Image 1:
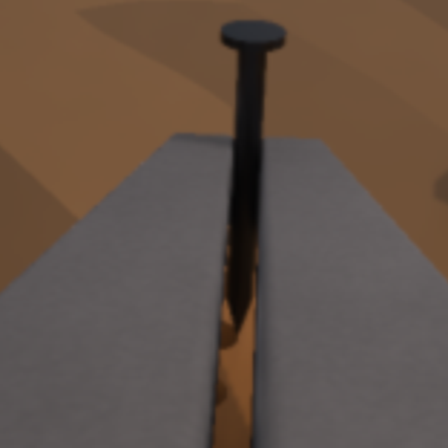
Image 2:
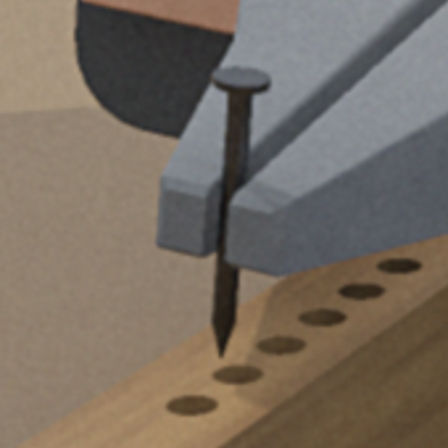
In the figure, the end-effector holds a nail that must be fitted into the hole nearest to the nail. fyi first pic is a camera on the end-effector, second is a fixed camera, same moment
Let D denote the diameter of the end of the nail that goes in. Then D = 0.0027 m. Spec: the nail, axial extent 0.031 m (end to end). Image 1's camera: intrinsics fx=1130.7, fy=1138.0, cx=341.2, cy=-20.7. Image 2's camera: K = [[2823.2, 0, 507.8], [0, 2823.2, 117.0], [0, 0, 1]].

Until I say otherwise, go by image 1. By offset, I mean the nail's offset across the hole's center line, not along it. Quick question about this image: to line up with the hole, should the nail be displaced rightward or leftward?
It should be displaced leftward.

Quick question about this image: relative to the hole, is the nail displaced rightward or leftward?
It's displaced rightward.

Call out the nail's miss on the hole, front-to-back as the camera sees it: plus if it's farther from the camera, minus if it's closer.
-1 mm

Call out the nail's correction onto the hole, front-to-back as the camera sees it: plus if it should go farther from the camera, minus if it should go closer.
+1 mm

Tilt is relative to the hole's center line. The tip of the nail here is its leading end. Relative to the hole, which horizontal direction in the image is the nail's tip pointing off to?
Right

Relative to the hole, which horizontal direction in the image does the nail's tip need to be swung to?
Left
